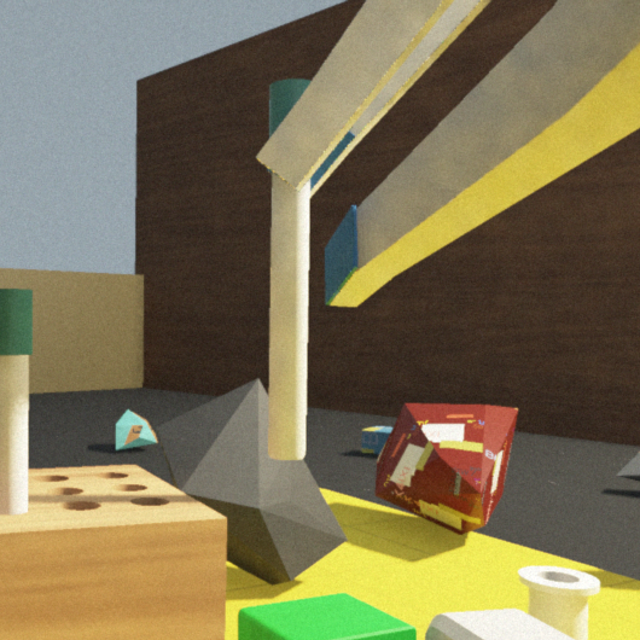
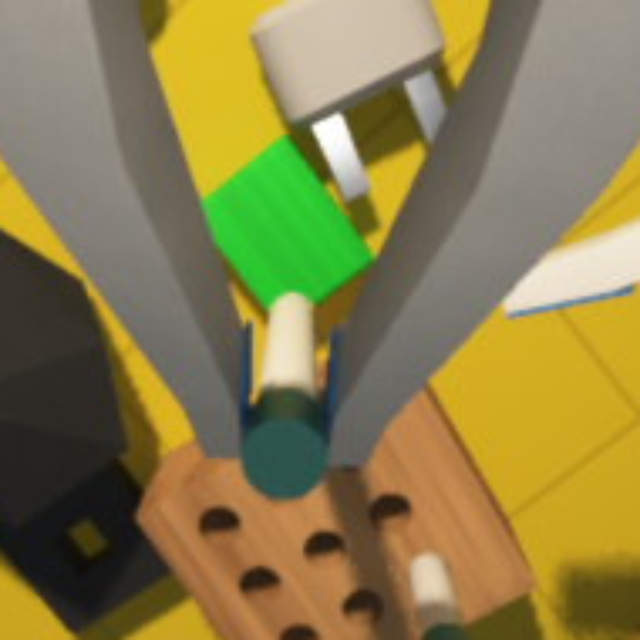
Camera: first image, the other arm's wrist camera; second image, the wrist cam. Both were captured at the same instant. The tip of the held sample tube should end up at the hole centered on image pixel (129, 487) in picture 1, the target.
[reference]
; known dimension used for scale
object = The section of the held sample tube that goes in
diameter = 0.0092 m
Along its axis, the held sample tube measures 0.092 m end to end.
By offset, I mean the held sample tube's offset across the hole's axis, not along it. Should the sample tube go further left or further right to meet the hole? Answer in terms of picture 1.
left
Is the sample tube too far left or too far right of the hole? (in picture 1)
right
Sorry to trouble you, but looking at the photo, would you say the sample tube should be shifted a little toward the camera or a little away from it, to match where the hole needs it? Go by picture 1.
away
